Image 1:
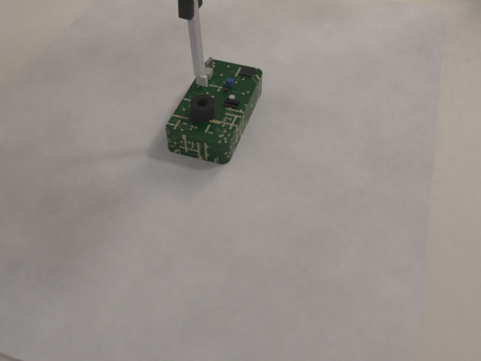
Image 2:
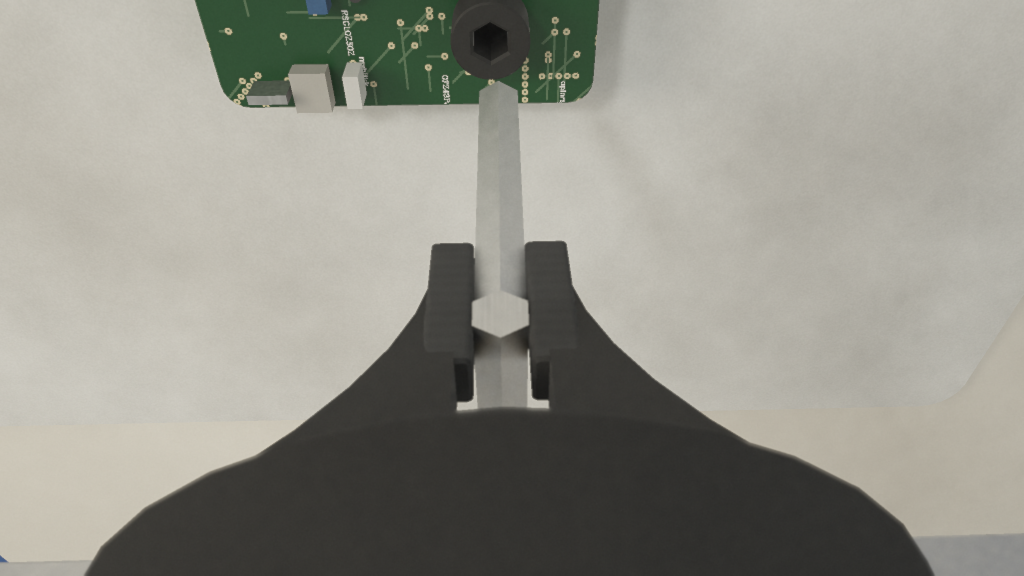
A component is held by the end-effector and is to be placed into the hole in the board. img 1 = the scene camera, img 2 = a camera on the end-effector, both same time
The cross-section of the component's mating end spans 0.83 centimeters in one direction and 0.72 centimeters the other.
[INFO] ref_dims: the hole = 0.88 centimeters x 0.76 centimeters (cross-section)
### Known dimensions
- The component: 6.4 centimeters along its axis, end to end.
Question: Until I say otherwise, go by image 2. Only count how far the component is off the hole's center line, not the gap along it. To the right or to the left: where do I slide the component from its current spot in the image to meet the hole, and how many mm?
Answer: To the left, 2 mm
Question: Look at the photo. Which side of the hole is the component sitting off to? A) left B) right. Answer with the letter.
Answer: B
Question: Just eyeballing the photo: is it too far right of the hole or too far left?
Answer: It's too far right.
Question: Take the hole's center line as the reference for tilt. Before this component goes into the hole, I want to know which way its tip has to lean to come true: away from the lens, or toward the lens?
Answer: Away from the lens
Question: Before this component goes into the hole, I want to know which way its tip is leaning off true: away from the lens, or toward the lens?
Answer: Toward the lens
